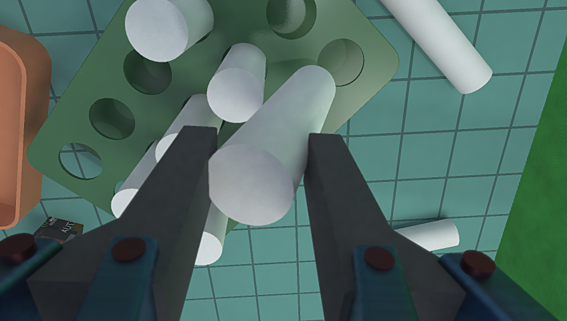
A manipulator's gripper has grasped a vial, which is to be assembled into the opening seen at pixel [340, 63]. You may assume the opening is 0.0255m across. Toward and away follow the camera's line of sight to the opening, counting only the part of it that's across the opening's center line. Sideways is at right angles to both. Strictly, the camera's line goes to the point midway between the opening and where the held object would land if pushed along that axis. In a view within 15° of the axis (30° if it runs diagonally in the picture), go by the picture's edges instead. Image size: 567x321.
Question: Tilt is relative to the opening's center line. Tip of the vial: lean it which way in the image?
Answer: Left
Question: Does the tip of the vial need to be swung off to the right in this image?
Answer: No.
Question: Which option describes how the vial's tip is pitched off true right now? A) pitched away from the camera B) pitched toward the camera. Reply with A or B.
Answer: A
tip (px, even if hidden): [312, 88]
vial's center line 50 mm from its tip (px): [289, 123]
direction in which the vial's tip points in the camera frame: [0.24, -0.43, 0.87]
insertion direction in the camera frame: [-0.03, -0.46, 0.89]
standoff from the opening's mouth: 23.9 mm
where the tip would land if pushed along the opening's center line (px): [307, 76]
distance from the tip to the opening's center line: 18.9 mm
